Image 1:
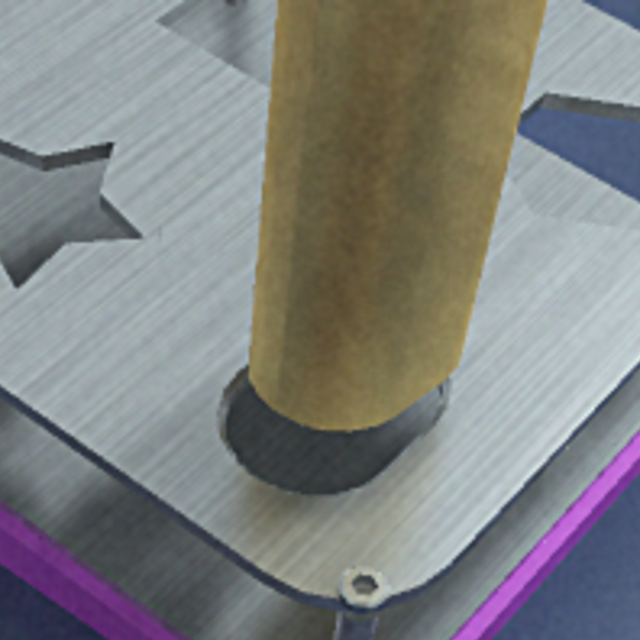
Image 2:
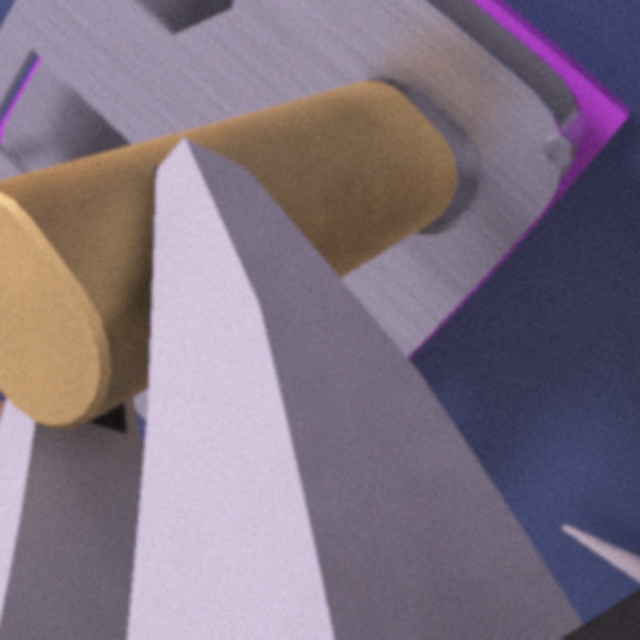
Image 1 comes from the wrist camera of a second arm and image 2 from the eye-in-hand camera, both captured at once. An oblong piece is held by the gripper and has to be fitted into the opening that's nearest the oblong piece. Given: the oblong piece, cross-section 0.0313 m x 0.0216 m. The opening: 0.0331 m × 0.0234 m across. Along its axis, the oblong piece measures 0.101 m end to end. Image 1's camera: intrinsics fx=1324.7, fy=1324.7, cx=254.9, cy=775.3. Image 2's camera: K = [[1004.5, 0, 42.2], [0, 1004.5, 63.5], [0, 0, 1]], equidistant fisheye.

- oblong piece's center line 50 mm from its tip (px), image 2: (252, 213)
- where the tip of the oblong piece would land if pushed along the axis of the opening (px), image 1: (350, 394)
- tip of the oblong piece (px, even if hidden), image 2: (390, 153)
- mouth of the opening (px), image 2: (404, 157)
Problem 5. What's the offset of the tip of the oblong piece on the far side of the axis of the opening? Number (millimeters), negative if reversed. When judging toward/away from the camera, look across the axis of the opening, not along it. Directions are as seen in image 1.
1.1
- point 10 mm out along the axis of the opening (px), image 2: (389, 168)
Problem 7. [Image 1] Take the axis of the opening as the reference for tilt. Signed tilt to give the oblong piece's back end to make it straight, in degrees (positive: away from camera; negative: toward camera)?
-7.1°
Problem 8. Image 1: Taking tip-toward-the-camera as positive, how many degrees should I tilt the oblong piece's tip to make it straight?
-7.1 degrees
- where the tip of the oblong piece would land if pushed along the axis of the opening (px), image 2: (400, 146)
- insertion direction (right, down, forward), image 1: [-0.05, 0.45, 0.89]
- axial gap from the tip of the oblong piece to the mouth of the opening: 6.2 mm
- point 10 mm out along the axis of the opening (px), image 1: (343, 343)
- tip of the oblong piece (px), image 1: (356, 360)
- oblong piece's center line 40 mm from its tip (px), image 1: (406, 51)
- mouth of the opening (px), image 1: (335, 398)
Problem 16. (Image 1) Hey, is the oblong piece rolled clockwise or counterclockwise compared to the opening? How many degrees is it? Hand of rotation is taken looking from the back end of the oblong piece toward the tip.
clockwise, 4.1°
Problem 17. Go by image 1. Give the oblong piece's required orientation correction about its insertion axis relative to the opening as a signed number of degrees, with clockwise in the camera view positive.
-4.1°
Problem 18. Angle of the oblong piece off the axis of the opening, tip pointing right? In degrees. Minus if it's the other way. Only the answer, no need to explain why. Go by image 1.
-0.1
